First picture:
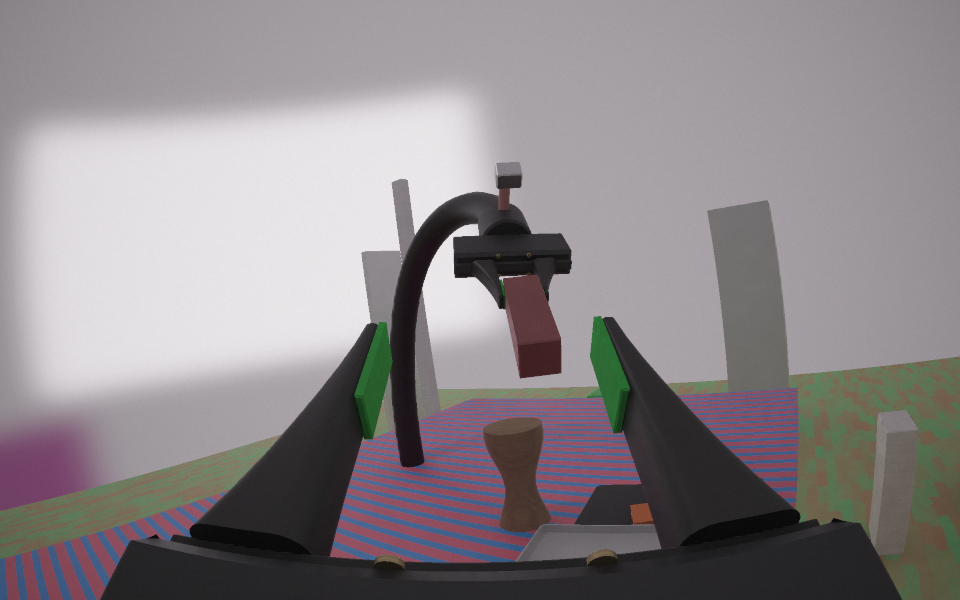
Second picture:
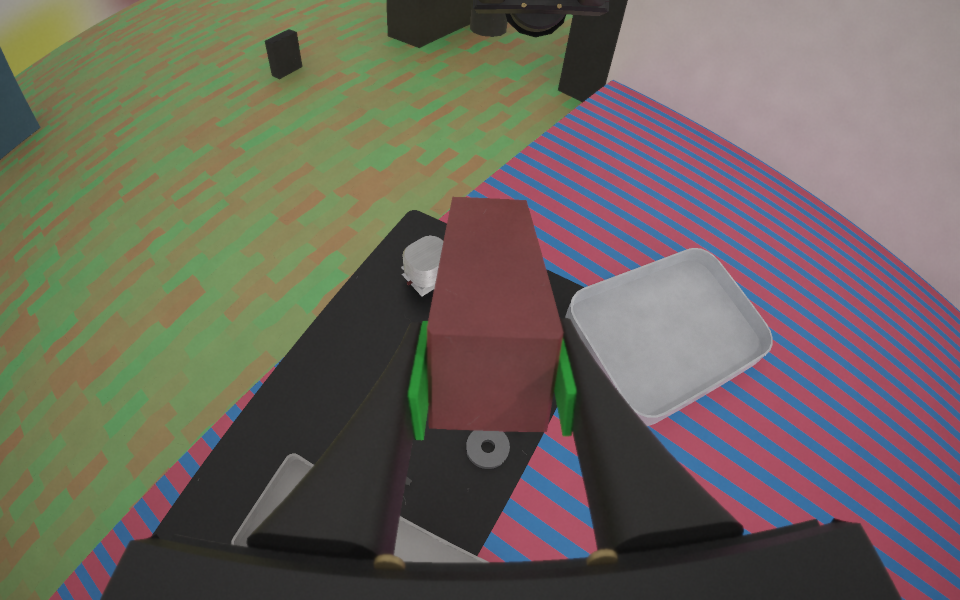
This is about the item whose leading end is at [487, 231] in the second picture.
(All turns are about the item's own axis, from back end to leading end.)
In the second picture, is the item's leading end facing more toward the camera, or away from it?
Away

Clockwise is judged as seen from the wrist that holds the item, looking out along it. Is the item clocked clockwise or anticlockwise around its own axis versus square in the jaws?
Clockwise

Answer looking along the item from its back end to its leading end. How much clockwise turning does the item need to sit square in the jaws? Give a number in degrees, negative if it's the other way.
-4

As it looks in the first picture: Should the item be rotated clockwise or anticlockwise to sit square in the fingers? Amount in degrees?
4 deg clockwise
